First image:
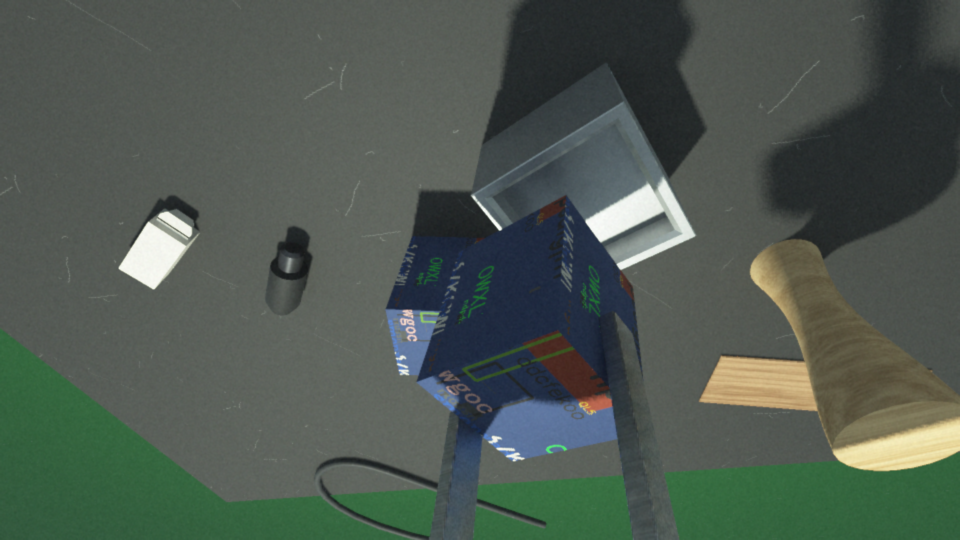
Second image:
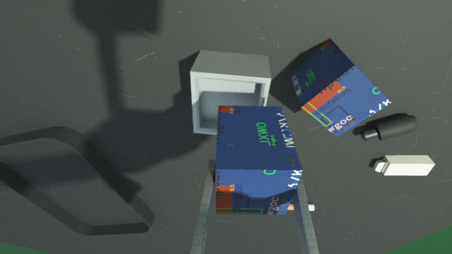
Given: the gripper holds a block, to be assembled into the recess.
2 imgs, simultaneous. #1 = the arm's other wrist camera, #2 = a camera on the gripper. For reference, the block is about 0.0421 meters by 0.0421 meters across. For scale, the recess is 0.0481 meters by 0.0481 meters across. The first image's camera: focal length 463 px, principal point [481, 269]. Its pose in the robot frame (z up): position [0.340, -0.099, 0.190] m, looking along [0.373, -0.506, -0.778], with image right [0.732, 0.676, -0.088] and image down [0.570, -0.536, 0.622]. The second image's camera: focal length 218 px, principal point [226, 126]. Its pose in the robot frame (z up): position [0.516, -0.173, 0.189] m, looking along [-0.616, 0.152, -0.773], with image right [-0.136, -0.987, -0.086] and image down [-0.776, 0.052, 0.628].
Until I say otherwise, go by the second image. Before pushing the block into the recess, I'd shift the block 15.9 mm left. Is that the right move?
Not yet. Swing the block's rear end 5° left, pivoting on its leading end. Then make that move, and slide it straight in.
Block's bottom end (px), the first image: [545, 269]
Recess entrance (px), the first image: [584, 216]
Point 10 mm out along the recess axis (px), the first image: [586, 231]
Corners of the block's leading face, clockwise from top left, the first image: [459, 251], [566, 194], [633, 286], [529, 326]
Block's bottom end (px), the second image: [247, 129]
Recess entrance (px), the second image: [228, 109]
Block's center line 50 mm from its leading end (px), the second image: [253, 188]
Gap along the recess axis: 21.7 mm
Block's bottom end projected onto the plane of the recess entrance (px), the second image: [247, 112]
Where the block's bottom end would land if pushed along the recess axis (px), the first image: [544, 233]
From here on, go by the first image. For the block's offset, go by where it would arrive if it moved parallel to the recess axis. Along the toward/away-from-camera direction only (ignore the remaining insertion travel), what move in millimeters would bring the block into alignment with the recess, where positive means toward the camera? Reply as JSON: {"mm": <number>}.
{"mm": 5.4}
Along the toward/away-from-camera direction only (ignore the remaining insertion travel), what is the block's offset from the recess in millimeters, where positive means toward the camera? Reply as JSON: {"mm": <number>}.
{"mm": -5.4}
